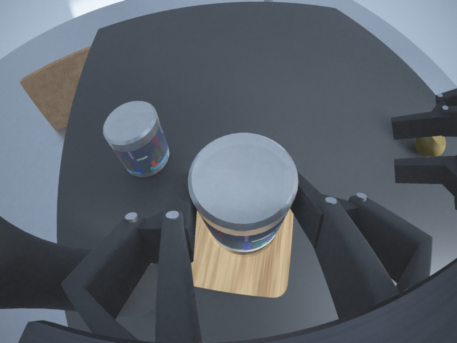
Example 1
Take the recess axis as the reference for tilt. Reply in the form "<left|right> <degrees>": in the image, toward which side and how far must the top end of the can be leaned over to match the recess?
right 6
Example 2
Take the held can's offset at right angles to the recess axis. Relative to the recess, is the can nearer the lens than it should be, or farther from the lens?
Nearer
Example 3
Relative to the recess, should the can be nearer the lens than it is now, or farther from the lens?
Farther
